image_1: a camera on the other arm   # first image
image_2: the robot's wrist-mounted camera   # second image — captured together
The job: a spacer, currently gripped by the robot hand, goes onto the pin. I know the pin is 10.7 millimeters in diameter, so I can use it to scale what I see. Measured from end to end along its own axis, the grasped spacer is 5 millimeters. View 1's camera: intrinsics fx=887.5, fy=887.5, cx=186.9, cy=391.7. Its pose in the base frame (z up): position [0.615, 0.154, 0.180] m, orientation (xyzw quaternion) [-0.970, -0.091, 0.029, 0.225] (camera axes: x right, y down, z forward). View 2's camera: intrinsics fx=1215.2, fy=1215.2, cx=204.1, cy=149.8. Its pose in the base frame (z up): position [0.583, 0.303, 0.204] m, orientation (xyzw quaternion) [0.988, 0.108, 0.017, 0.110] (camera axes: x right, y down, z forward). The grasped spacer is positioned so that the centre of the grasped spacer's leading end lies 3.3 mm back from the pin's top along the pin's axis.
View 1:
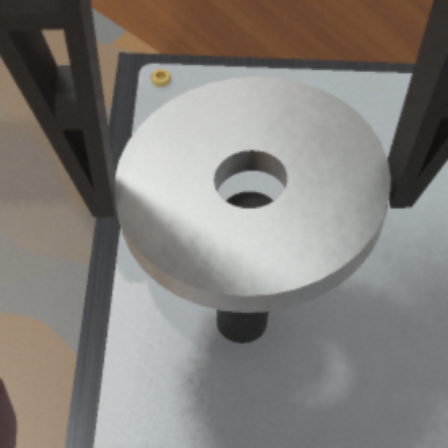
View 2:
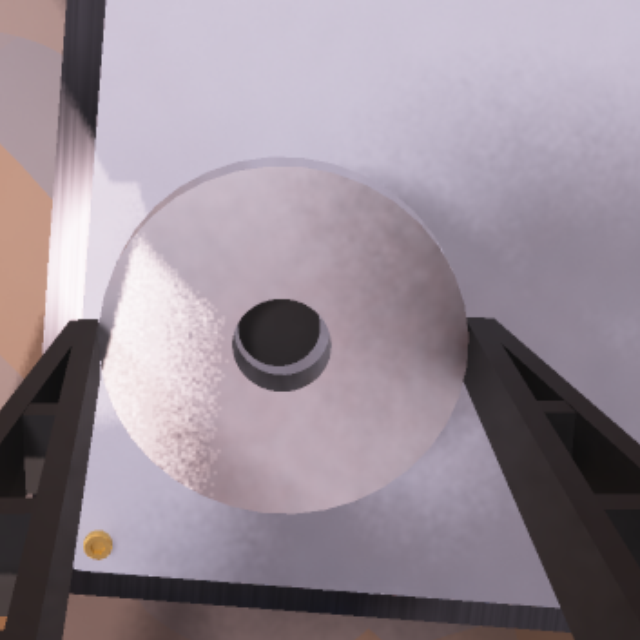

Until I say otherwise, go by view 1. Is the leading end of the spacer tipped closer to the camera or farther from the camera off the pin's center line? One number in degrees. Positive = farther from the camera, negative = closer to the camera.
0
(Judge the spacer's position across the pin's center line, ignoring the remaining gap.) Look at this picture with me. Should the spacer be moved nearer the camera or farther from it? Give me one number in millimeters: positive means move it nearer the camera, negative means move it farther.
+0.9 mm
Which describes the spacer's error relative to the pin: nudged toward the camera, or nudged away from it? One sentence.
It's nudged away from the camera.
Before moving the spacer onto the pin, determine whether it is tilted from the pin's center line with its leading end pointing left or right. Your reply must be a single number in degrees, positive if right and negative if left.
4
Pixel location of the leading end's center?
(251, 199)
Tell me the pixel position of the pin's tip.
(250, 215)
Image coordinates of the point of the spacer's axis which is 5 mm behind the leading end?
(250, 180)
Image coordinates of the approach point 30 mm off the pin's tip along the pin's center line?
(260, 85)
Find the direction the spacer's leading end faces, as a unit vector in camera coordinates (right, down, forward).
[0.08, 0.44, 0.89]
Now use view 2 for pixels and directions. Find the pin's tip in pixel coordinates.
(279, 327)
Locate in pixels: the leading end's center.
(281, 330)
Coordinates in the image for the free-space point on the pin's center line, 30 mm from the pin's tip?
(299, 430)
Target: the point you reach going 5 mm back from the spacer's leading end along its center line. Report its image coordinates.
(281, 344)
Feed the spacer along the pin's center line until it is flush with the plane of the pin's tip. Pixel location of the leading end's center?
(279, 320)
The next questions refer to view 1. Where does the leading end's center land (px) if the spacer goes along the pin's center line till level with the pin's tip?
(250, 211)
